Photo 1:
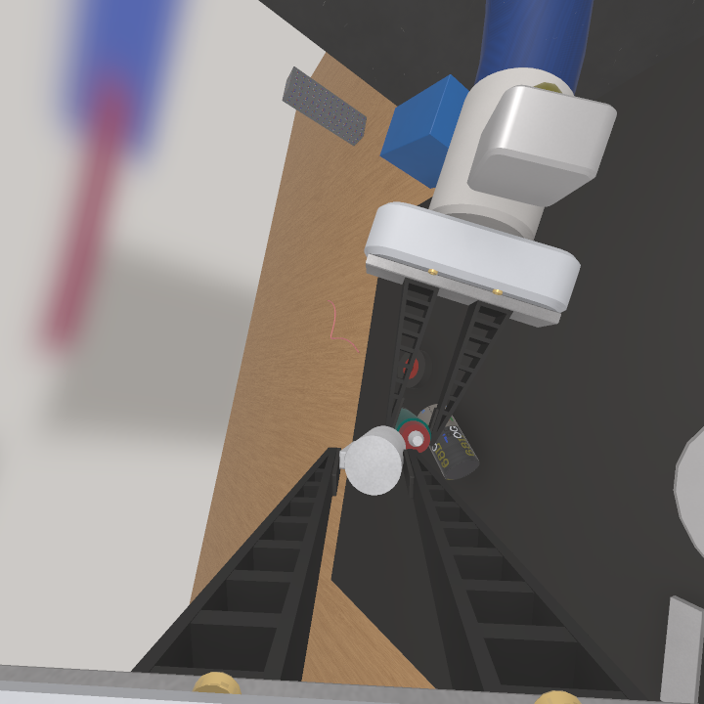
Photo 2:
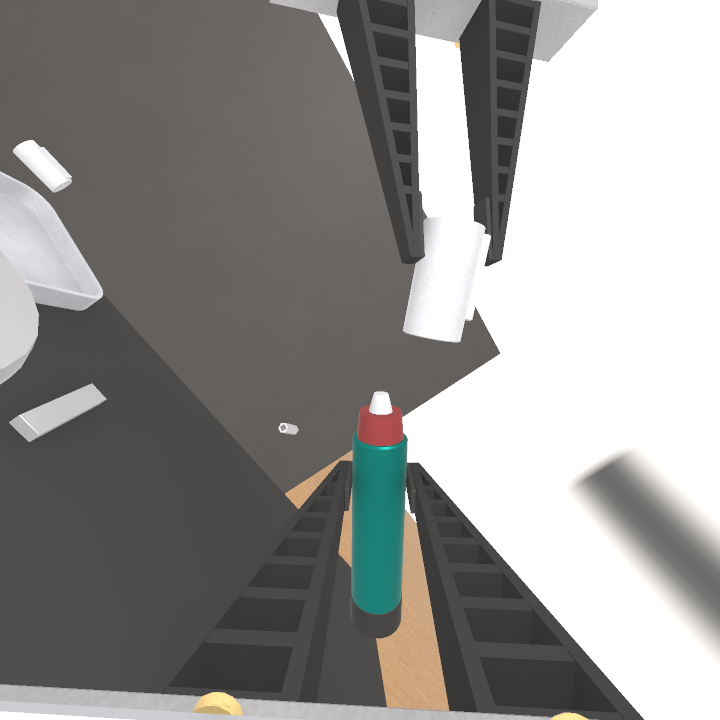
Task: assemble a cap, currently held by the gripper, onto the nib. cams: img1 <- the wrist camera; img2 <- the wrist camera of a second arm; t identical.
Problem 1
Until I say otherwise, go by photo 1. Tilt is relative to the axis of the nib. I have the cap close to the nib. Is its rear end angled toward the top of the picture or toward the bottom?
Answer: Top
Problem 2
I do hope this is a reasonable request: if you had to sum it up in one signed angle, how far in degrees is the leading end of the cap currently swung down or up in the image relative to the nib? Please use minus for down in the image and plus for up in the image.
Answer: -2.2°
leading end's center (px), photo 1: [383, 448]
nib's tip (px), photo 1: [417, 440]
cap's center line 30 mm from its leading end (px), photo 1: [374, 462]
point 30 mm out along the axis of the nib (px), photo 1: [429, 454]
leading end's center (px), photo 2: [431, 336]
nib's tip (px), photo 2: [381, 393]
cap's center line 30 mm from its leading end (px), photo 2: [450, 241]
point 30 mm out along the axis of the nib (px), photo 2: [383, 298]
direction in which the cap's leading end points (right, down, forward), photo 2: [-0.17, 0.97, 0.18]
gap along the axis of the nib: 18 mm
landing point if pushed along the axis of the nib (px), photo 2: [428, 389]
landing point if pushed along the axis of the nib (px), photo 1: [381, 440]
